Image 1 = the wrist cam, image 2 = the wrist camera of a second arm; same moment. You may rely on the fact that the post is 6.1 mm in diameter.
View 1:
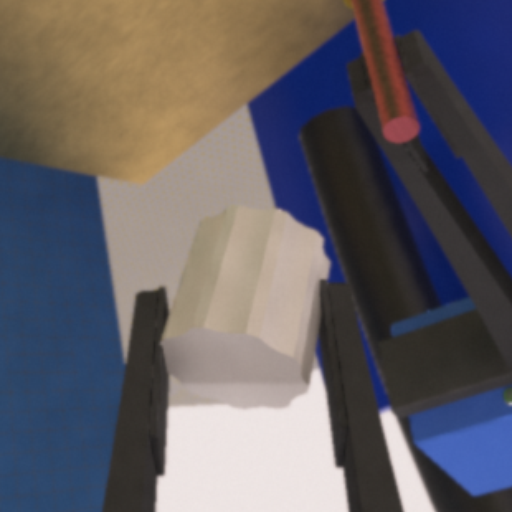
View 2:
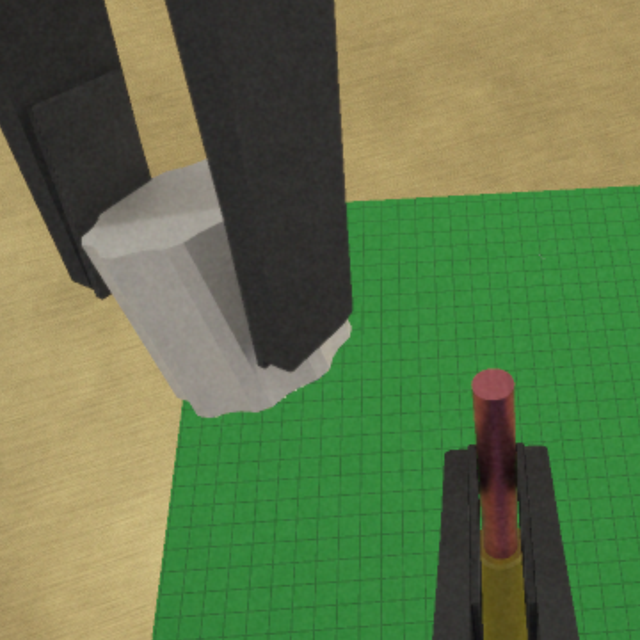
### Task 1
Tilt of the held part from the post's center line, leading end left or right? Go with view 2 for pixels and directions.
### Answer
Right

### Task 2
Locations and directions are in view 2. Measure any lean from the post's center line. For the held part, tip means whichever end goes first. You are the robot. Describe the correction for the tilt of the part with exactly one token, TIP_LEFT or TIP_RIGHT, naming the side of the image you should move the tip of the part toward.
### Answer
TIP_LEFT

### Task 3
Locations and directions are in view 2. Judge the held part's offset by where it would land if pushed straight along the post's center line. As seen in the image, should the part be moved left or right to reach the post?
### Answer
Right

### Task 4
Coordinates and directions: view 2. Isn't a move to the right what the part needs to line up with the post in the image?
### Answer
Yes

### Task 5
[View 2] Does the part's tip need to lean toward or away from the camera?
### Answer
It needs to lean away from the camera.

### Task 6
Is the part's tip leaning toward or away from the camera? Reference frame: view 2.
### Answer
It's leaning toward the camera.

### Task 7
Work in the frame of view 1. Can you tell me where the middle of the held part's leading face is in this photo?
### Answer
(262, 248)

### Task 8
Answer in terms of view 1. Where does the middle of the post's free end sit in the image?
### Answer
(401, 129)

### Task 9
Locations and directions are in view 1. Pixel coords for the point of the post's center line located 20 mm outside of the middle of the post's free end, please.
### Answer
(425, 221)

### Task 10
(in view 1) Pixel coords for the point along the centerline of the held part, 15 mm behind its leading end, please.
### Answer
(244, 322)

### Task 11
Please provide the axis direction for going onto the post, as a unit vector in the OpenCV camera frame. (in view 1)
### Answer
[-0.04, -0.69, 0.72]

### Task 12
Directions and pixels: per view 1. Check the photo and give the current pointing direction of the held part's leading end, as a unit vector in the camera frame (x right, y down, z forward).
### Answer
[0.21, -0.69, 0.70]

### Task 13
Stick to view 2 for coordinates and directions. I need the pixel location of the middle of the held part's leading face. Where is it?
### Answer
(265, 355)

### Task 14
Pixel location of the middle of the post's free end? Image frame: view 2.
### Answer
(492, 384)

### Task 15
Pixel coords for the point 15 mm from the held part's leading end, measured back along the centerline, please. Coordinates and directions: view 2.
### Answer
(216, 262)

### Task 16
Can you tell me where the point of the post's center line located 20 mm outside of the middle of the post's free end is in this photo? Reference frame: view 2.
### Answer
(487, 276)

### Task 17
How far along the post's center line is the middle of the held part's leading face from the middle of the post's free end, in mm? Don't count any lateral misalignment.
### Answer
10 mm

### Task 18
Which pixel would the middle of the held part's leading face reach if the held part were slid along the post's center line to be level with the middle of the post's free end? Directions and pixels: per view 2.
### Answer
(281, 407)

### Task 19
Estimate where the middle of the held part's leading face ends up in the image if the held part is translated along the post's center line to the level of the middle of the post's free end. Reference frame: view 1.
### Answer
(259, 203)
